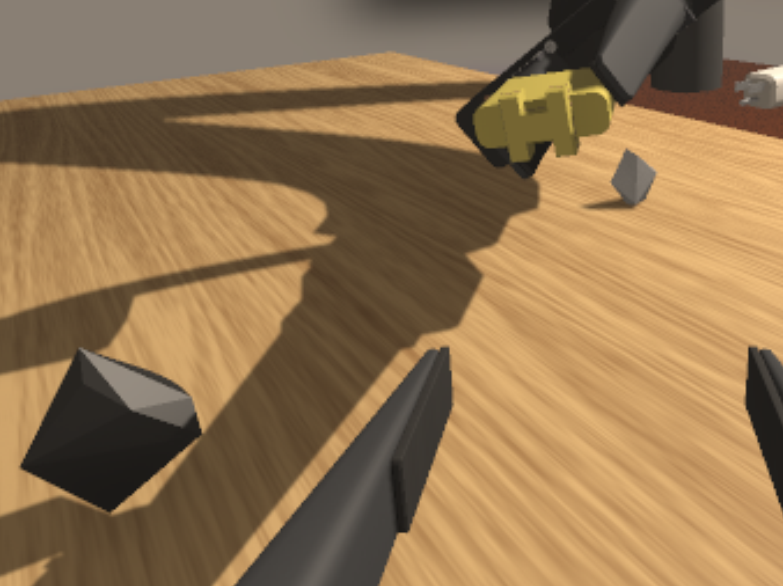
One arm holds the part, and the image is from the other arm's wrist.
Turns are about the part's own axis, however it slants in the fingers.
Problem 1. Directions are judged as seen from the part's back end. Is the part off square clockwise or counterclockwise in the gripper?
Counterclockwise
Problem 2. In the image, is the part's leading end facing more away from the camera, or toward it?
Toward
